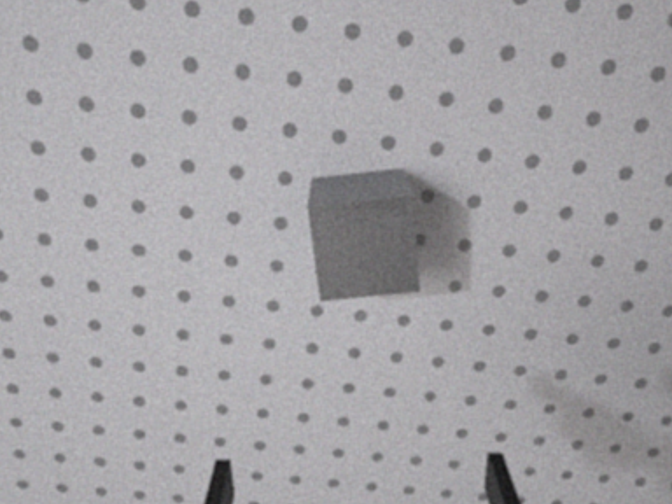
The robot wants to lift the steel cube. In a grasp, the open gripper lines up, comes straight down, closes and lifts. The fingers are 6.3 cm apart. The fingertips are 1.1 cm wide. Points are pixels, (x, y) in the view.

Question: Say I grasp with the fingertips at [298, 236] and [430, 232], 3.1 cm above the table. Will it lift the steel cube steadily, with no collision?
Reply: Yes.
